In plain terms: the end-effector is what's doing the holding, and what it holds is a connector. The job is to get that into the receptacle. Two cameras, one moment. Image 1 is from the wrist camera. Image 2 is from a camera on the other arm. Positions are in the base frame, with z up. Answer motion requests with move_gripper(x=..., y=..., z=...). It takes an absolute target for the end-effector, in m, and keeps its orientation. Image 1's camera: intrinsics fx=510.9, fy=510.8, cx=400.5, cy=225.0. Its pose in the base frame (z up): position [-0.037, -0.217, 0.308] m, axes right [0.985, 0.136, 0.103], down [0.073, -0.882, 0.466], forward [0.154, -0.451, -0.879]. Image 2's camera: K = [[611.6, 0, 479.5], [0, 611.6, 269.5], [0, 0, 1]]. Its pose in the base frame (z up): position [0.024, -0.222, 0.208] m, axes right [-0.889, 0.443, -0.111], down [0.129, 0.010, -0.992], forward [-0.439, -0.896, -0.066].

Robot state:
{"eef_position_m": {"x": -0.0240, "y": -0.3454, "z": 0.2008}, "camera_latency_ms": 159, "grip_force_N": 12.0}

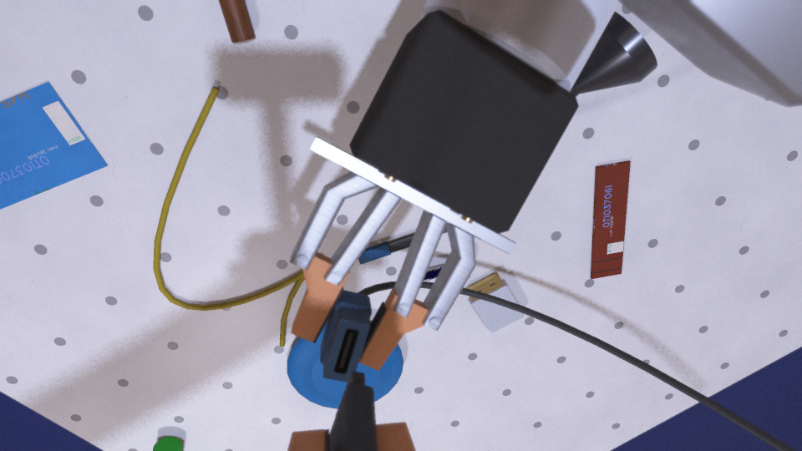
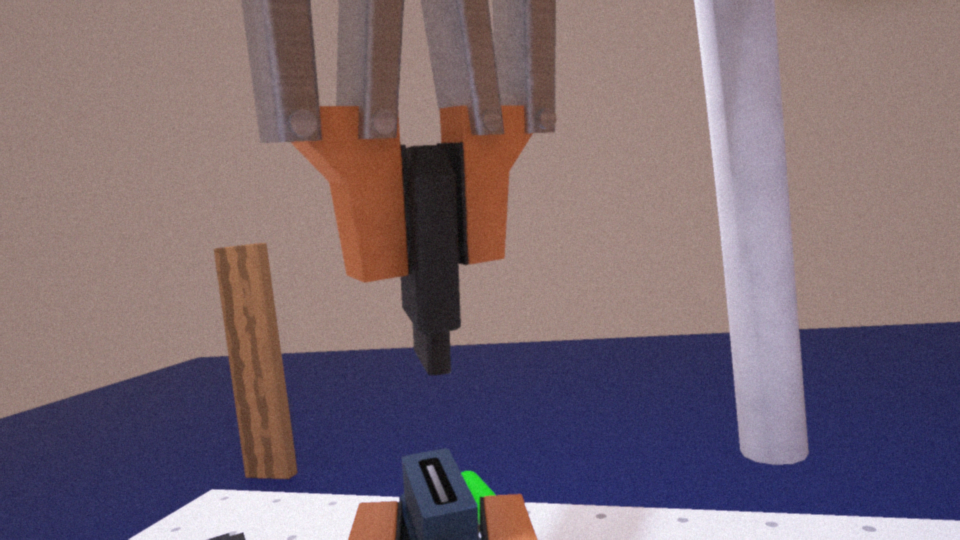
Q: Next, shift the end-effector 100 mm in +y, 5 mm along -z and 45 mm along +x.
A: move_gripper(x=0.0210, y=-0.2454, z=0.1958)
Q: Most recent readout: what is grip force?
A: 12.0 N
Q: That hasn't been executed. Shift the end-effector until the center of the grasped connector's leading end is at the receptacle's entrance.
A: move_gripper(x=-0.0244, y=-0.3523, z=0.1711)
